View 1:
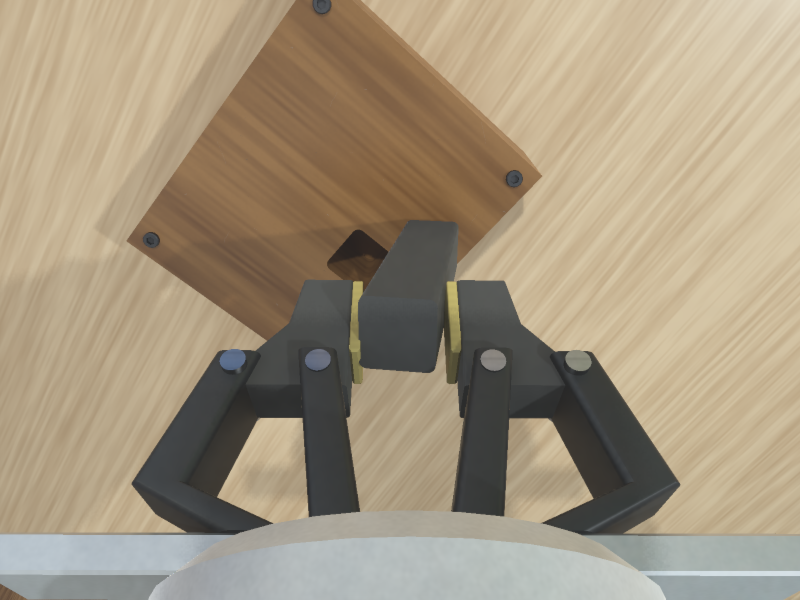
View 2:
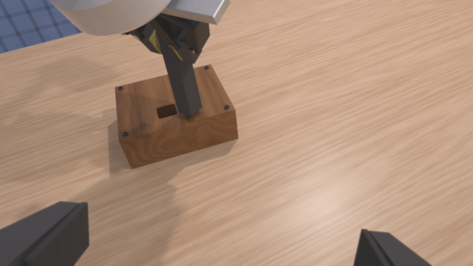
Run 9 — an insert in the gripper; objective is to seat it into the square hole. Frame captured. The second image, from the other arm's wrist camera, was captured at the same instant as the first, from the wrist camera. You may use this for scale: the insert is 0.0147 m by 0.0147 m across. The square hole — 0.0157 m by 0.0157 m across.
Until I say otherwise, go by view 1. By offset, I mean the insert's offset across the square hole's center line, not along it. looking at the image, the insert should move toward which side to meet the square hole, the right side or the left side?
the left side
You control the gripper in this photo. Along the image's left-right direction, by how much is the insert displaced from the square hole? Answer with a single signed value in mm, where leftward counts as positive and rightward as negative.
-19.8 mm
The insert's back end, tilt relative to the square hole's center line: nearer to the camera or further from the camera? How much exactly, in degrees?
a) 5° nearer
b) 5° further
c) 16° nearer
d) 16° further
a
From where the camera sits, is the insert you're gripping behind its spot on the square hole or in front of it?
In front
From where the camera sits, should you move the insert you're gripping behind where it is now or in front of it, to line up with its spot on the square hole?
Behind
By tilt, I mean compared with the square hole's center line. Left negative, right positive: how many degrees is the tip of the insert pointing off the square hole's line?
8°
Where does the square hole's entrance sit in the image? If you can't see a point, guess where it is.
(361, 262)
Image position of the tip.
(431, 246)
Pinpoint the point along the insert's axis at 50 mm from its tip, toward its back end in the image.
(408, 306)
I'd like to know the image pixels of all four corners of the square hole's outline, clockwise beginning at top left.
(357, 226), (399, 260), (365, 296), (324, 265)
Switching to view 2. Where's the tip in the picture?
(190, 109)
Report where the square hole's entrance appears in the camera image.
(166, 111)
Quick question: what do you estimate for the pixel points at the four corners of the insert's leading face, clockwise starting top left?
(177, 112), (189, 103), (203, 106), (191, 115)
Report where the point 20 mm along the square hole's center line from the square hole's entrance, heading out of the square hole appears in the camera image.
(160, 91)
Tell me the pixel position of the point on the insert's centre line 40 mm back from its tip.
(178, 62)
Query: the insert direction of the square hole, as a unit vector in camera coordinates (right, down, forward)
[0.08, 0.74, 0.67]
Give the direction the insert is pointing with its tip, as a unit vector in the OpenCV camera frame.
[0.13, 0.82, 0.55]
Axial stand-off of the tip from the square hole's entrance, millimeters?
3.8 mm
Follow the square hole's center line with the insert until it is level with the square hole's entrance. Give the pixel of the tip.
(191, 113)
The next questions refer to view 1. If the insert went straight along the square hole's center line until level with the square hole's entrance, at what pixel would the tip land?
(431, 241)
